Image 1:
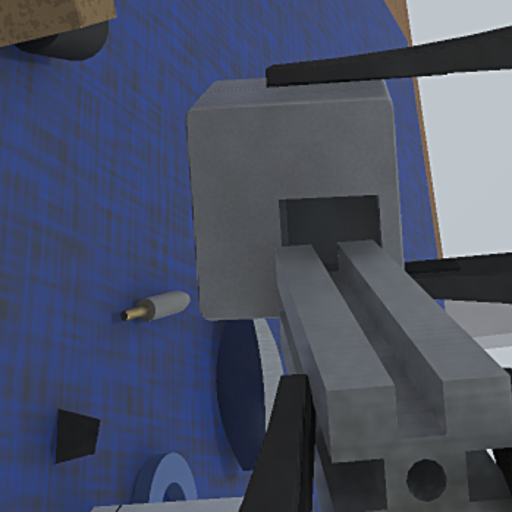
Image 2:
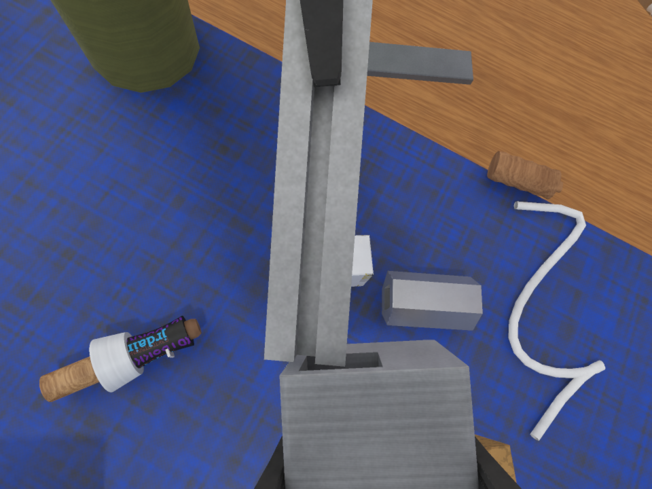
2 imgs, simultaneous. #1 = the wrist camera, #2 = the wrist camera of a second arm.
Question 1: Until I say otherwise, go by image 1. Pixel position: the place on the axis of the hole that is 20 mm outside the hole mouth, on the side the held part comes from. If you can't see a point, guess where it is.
(331, 281)
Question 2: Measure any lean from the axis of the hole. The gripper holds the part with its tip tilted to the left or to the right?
The tip is tilted to the left.
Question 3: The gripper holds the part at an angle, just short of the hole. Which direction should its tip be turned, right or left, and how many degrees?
Right, 7 degrees
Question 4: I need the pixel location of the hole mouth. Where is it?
(331, 246)
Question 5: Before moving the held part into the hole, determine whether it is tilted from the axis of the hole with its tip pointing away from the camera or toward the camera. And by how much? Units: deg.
Away, 9°
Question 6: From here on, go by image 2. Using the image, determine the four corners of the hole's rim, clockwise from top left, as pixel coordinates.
(306, 355), (377, 352), (382, 366), (298, 371)
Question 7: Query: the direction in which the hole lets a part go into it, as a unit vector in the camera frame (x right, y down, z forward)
[0.06, 1.00, -0.07]
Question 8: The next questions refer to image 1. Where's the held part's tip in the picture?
(327, 294)
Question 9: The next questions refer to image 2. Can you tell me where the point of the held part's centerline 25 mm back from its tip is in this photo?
(314, 257)
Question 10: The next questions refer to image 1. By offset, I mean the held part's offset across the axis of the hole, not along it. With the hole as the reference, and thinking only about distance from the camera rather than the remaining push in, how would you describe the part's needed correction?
Closer to the camera
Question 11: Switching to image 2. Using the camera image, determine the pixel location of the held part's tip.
(308, 350)
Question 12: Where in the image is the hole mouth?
(341, 360)
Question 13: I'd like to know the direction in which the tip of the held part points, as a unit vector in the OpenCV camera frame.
[-0.07, 0.99, 0.07]
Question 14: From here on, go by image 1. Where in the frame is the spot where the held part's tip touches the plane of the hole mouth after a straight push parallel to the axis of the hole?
(327, 289)
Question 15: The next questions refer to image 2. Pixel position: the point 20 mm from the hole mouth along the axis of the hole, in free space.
(336, 284)
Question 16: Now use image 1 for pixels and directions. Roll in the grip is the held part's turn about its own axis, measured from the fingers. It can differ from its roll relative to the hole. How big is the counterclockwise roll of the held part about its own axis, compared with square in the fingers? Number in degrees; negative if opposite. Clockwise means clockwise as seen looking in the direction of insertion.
1
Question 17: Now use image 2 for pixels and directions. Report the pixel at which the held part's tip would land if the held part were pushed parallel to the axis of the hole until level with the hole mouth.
(308, 361)
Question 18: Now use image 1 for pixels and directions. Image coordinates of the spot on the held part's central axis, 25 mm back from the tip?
(344, 325)
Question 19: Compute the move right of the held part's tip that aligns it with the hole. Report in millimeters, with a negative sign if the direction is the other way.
0.6
